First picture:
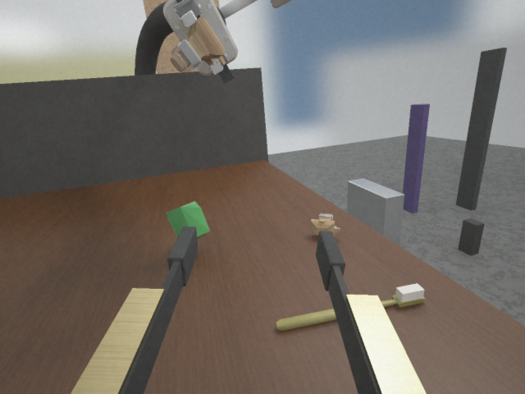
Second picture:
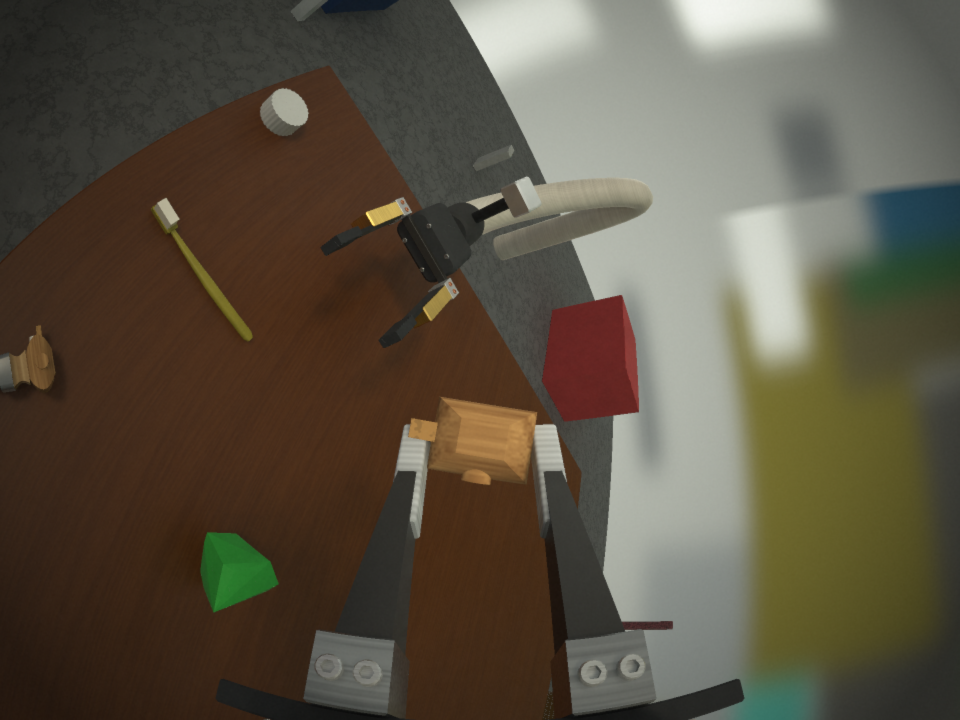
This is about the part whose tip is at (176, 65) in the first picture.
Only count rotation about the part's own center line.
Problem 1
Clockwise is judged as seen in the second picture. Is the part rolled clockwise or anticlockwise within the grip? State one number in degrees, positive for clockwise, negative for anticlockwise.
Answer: 9
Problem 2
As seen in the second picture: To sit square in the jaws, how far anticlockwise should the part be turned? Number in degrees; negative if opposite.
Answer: 9
